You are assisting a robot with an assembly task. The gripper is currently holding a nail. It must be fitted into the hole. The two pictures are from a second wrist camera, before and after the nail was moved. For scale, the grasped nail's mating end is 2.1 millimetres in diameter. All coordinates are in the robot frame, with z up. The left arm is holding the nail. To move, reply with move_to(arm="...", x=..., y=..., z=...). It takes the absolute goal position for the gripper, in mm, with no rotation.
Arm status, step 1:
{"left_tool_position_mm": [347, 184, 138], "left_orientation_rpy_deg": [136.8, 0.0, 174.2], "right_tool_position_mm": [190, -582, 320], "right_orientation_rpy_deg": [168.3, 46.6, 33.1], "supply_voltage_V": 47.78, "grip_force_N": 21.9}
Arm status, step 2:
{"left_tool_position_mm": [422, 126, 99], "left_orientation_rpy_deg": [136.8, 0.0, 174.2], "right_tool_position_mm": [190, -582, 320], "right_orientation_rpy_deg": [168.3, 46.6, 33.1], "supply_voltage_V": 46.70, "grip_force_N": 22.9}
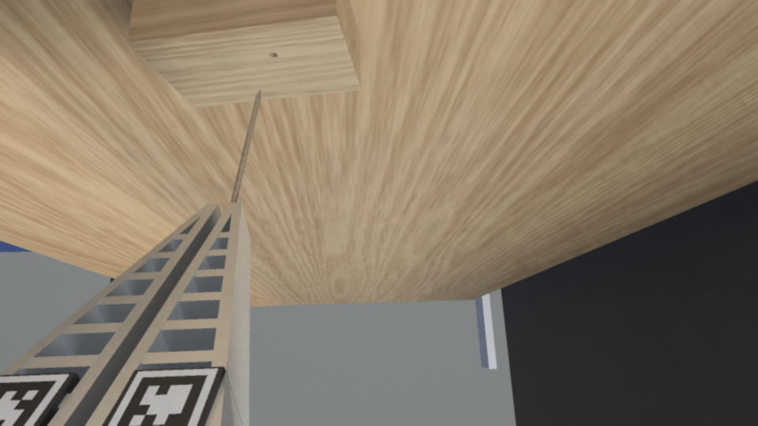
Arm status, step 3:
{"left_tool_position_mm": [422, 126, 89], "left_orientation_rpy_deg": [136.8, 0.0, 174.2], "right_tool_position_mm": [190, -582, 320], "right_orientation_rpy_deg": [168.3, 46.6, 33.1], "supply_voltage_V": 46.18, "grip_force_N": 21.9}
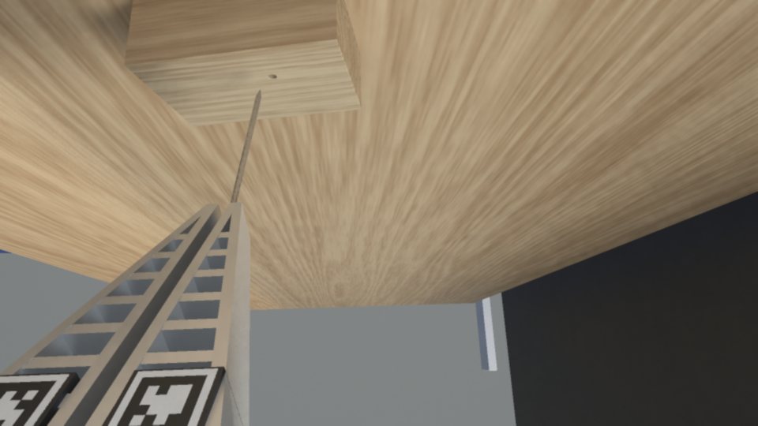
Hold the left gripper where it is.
move_to(arm="left", x=422, y=126, z=89)

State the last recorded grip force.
21.9 N

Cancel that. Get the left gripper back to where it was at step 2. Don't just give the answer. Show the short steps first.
Now at [422, 126, 89]
Move by [0, 0, 10]
x: 422 + 0 = 422
y: 126 + 0 = 126
z: 89 + 10 = 99
Final answer: move_to(arm="left", x=422, y=126, z=99)
